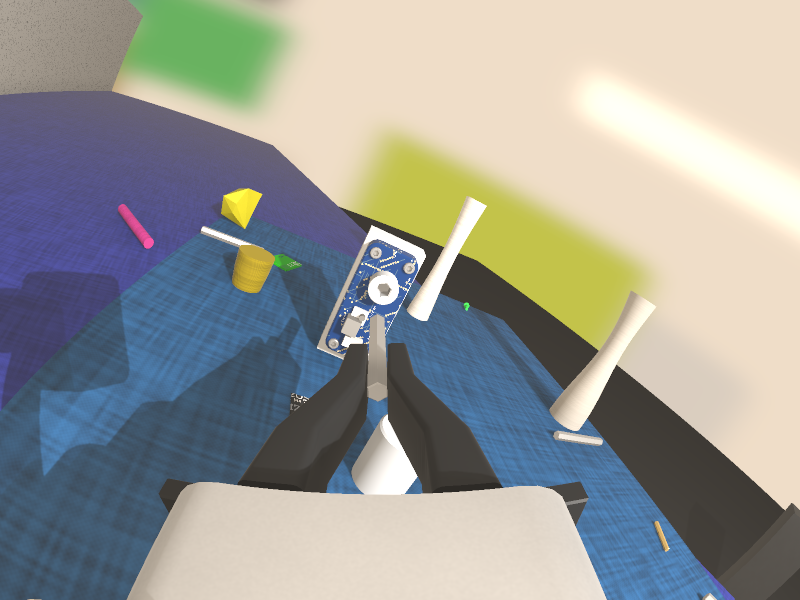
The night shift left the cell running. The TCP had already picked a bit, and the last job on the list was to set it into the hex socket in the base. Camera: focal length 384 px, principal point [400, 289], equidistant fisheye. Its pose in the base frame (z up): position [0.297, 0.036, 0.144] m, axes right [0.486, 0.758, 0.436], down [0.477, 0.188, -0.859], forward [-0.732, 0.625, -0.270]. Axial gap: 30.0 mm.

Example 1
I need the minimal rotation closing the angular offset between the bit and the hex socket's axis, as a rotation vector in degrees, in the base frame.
[1, 2, -1]
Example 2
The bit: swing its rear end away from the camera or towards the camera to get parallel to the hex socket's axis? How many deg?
away, 1°
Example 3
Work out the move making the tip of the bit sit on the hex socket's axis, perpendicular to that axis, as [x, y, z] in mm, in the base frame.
[-0.1, -0.1, 5.9]
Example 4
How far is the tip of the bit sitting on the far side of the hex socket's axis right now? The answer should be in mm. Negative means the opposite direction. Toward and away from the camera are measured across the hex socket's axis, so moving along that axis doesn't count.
5.5
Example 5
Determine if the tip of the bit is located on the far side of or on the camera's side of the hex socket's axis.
far side
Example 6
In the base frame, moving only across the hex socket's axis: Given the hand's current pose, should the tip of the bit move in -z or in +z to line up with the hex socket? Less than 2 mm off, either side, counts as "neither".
+z
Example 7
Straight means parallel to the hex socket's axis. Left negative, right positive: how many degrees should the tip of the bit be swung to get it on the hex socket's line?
2°
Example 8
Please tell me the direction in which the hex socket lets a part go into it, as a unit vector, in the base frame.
[-0.86, 0.51, 0.00]
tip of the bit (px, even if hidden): [377, 321]
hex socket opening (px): [383, 290]
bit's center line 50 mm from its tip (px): [377, 372]
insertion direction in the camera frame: [-0.03, -0.31, 0.95]
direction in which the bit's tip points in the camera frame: [-0.06, -0.29, 0.96]
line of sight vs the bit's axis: 22°
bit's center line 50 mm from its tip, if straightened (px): [373, 375]
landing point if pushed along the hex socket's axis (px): [378, 299]
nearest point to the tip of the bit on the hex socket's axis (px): [382, 310]
